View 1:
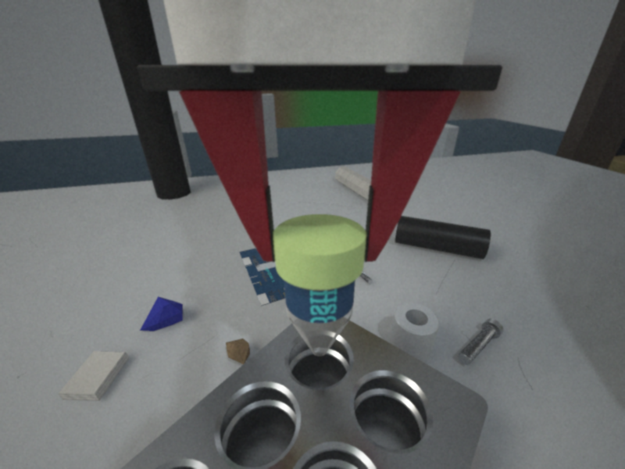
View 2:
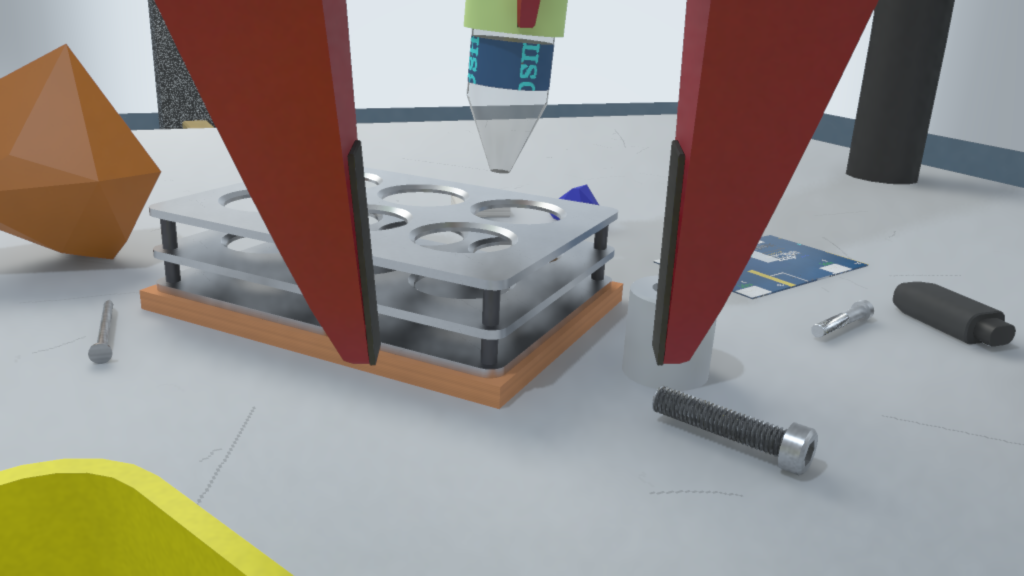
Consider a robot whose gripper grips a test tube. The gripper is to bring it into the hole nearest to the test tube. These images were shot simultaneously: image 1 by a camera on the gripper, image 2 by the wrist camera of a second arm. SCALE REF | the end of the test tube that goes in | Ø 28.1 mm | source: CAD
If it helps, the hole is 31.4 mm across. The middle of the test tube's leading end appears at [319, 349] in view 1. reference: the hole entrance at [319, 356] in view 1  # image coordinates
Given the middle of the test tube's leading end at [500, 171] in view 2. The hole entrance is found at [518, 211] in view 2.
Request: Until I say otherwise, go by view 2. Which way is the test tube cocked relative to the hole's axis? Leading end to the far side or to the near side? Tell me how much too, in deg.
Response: Near side, 1°
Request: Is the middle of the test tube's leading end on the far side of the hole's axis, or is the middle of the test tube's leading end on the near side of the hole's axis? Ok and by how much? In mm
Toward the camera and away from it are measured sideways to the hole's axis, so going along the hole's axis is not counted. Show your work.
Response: View 2: leading end at [500, 171], hole at [518, 211]
View 1: leading end at [319, 349], hole at [319, 356]
Let g be the gap along the axis, d the offset away from view 2's camera, and s the offset to the right in view 2
s ≈ -7.1 mm
In view 2 it looks 13.6 mm out along the axis: 0.97 g + 0.25 d = 13.6
In view 1 it looks 0.2 mm across the axis (right is positive): -0.97 d + 0.23 s = 0.2
Solving: g = 14.5 mm, d = -1.9 mm
Answer: Near side, 1.9 mm
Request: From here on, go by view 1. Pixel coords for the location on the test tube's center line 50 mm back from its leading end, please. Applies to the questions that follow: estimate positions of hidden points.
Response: [319, 256]
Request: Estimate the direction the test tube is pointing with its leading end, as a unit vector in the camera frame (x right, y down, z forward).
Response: [0.00, 0.89, 0.46]
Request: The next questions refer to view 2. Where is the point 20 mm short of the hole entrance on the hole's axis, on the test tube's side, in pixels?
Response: [520, 156]
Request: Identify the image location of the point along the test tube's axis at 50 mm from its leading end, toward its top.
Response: [514, 23]
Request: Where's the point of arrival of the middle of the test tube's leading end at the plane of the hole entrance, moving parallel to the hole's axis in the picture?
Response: [498, 211]
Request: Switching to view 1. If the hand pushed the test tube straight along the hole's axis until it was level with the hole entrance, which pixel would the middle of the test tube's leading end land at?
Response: [319, 369]
